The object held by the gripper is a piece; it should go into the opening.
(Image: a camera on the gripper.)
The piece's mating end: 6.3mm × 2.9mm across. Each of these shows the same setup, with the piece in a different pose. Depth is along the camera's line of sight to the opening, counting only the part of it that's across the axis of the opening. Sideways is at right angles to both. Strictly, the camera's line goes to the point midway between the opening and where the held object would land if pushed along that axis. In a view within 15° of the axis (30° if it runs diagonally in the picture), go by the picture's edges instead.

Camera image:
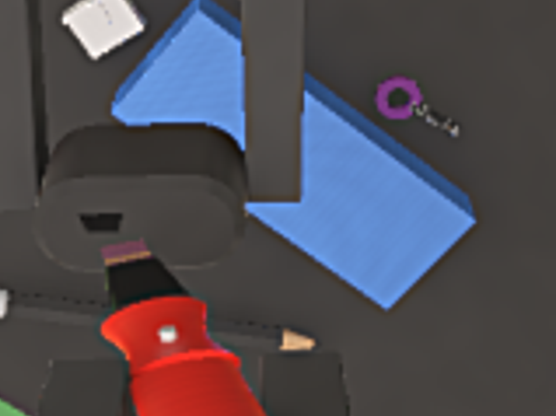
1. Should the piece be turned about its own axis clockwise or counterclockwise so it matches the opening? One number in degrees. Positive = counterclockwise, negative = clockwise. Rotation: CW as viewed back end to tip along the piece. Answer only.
-3.8

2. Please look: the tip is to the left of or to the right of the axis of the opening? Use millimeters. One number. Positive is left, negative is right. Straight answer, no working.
-3.4

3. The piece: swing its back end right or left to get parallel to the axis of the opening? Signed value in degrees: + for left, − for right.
10.9
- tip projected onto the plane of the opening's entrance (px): (125, 216)

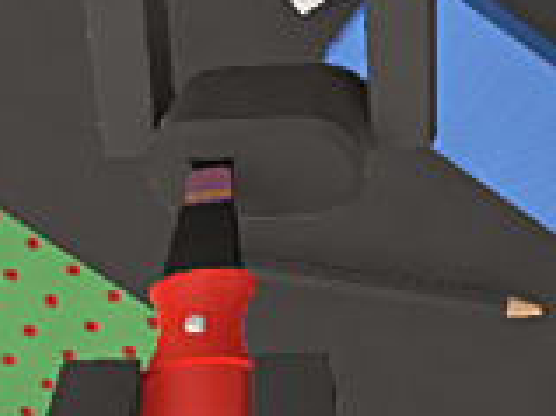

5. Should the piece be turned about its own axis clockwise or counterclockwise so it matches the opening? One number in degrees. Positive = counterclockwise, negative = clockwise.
-0.7

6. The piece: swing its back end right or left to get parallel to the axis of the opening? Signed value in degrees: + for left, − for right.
9.6
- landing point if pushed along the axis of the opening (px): (213, 168)

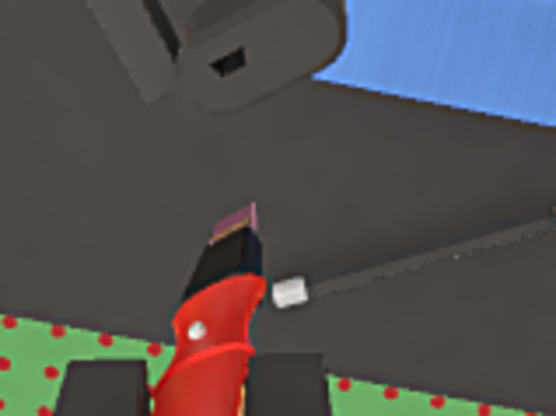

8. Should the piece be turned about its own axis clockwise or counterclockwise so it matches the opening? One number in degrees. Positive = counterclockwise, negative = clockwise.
-1.9

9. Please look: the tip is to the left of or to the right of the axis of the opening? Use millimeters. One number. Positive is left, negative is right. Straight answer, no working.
-4.6

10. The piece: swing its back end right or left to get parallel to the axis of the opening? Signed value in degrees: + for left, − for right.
-3.2
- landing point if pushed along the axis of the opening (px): (252, 98)

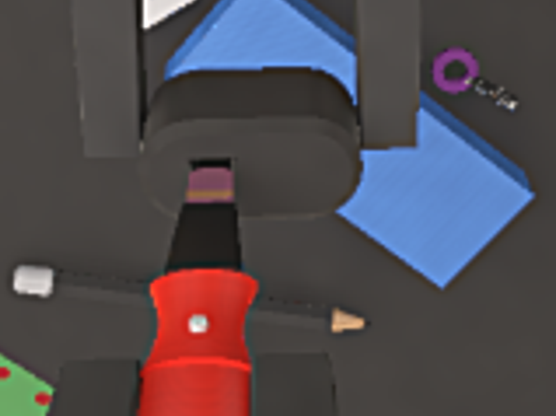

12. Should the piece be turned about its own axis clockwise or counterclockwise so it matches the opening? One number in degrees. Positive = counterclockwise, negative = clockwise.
0.0

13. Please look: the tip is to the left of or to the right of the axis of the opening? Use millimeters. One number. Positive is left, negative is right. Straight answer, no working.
0.0

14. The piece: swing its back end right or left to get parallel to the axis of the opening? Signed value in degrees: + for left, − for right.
0.0
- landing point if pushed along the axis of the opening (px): (212, 169)

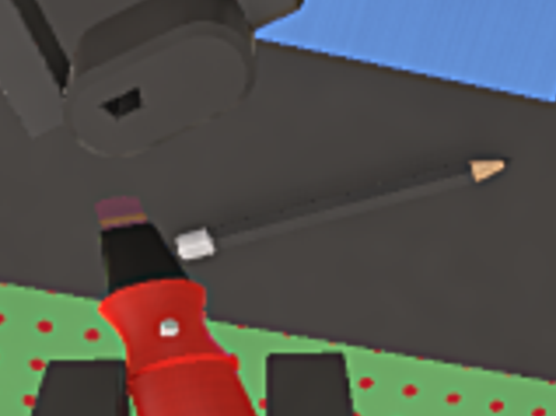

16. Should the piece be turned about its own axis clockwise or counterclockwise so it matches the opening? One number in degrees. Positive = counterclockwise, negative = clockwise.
25.6

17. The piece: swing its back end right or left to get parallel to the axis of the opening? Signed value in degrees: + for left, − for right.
11.9
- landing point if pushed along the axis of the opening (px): (124, 124)

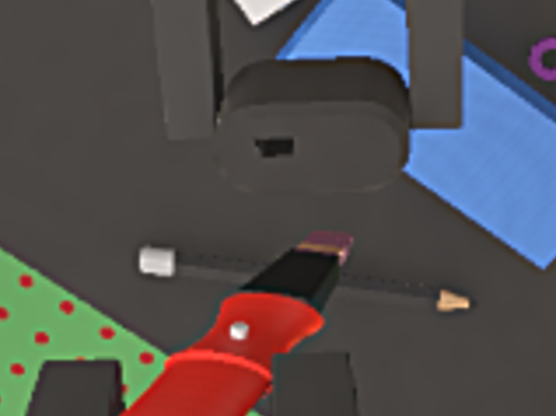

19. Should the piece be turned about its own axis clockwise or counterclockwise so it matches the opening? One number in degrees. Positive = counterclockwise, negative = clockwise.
3.4

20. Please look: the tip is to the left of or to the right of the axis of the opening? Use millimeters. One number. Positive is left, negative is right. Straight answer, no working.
-11.7

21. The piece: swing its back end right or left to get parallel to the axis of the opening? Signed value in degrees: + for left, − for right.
-14.8
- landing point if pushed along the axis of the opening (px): (345, 155)

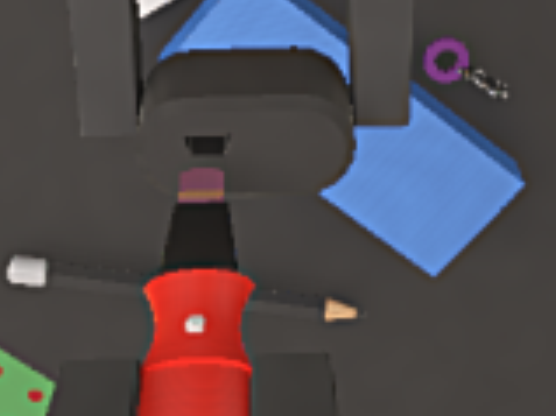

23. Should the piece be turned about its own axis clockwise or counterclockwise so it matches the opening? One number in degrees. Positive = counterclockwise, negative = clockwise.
0.0

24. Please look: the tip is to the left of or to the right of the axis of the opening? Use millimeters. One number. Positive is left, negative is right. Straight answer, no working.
0.4

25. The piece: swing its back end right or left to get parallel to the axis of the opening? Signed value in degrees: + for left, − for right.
0.9
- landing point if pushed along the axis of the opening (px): (204, 158)

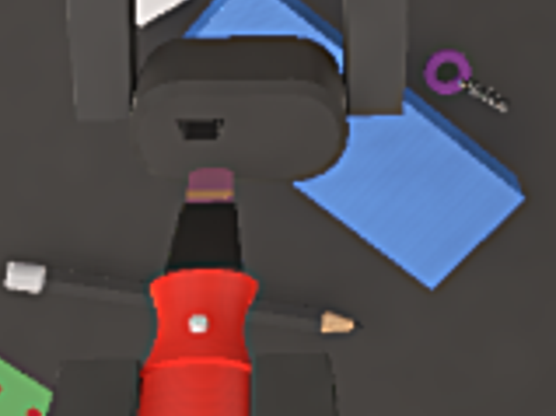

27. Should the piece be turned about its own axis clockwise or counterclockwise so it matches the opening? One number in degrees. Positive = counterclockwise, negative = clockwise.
-0.8

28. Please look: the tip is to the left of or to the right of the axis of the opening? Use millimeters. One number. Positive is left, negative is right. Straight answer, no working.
-2.3

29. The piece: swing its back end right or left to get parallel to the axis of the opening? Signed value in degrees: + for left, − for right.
0.4
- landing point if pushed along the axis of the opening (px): (213, 155)
